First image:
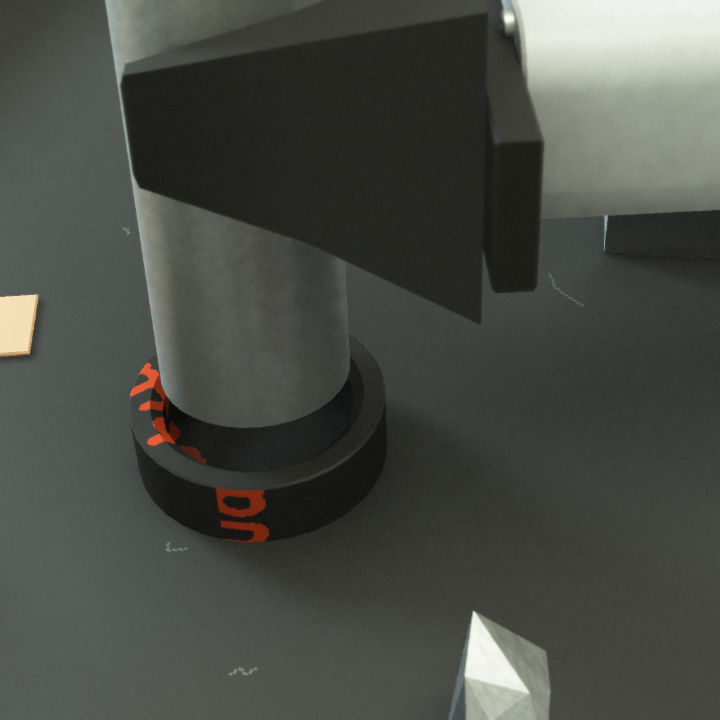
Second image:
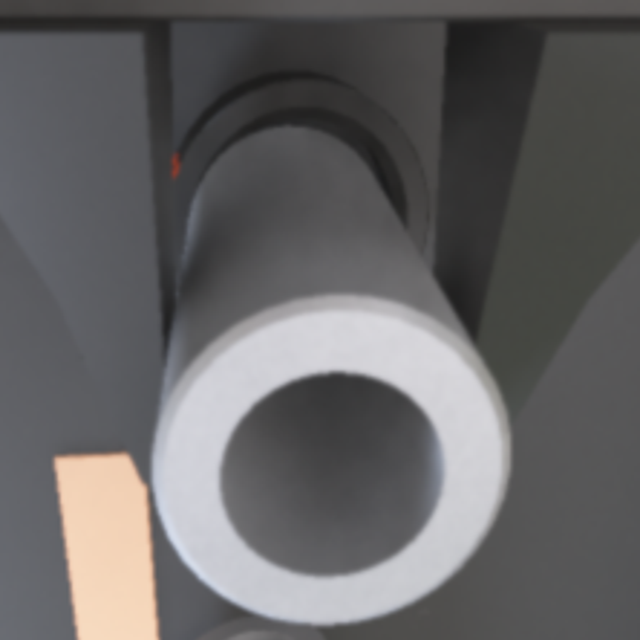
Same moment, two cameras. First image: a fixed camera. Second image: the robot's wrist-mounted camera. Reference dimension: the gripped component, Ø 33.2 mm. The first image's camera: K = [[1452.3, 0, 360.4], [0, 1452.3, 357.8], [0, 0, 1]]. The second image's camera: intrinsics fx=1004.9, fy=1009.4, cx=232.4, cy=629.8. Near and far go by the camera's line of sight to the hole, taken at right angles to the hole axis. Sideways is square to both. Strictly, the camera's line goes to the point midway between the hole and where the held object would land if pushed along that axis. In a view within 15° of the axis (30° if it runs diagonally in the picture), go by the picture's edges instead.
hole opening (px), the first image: (257, 394)
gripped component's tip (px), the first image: (255, 367)
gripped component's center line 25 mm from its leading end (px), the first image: (243, 247)
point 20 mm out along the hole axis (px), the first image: (247, 307)
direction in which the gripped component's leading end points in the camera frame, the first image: [0.03, 0.80, 0.60]
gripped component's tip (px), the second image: (287, 236)
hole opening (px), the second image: (299, 230)
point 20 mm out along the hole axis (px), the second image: (317, 261)
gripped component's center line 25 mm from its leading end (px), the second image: (294, 278)
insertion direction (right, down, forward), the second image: [-0.09, -0.57, 0.82]
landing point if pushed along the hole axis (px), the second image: (284, 230)
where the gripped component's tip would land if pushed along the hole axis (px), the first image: (257, 384)
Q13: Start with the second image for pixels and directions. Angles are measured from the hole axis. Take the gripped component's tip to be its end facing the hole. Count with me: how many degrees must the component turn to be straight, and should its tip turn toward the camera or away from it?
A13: 3 degrees, toward the camera.
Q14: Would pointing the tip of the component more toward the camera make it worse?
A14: No
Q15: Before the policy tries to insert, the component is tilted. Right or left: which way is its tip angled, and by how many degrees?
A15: Right, 4 degrees
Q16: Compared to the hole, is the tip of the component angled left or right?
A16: Right.
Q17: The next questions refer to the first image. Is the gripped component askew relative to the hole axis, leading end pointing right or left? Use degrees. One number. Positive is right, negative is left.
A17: -1
